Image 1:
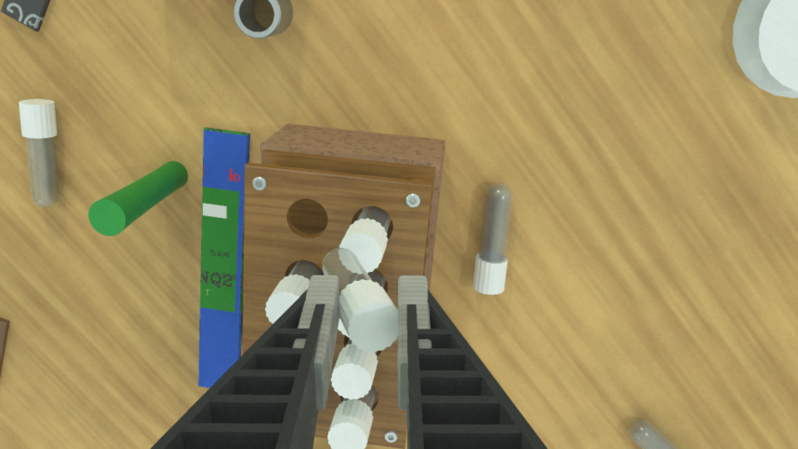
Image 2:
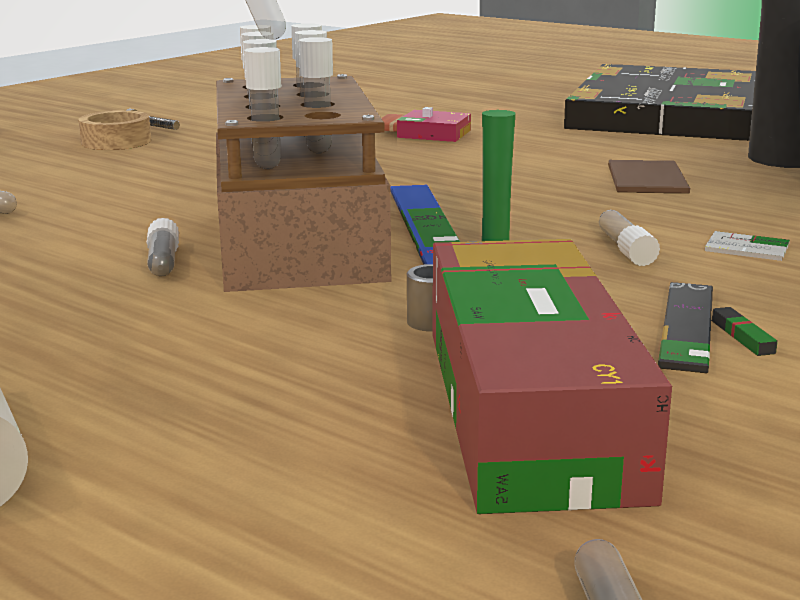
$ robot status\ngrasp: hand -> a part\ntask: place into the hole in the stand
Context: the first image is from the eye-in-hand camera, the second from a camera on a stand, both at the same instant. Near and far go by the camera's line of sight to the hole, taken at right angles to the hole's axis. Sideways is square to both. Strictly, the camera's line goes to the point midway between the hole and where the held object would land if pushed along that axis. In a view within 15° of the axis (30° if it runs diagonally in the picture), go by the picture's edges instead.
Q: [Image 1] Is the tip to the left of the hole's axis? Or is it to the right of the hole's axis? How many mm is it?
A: 14.8 mm right
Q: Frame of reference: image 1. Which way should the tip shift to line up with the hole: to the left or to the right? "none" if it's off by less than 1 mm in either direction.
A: Left
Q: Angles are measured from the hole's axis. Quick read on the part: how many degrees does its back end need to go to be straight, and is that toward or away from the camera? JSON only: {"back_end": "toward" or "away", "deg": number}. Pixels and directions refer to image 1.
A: {"back_end": "away", "deg": 12}
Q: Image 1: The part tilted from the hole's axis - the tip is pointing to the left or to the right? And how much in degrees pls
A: 18° left
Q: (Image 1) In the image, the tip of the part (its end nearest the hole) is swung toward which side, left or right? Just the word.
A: left
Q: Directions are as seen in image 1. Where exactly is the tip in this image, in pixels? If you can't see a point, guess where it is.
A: (337, 259)
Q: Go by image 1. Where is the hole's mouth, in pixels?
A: (307, 218)
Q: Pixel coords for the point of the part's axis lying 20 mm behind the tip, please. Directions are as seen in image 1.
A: (351, 285)
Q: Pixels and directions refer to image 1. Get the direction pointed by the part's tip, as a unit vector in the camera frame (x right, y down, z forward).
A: [-0.28, -0.30, 0.91]
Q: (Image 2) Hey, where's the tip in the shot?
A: (277, 38)
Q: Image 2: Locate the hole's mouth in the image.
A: (322, 115)
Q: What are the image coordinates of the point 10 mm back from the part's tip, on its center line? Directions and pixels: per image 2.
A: (266, 13)
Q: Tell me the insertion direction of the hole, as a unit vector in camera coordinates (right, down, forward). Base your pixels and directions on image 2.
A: [0.01, 0.93, 0.36]
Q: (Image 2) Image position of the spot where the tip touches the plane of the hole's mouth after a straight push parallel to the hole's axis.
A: (281, 116)
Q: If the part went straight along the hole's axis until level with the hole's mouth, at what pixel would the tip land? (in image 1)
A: (353, 227)
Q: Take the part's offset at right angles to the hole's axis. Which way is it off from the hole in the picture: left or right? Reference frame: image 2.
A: Left
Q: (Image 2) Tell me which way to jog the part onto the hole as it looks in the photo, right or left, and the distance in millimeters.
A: Right, 16.0 millimeters
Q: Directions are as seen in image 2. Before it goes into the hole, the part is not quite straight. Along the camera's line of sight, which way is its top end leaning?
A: Toward the camera
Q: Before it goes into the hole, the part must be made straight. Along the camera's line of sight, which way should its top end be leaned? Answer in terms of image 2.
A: Away from the camera
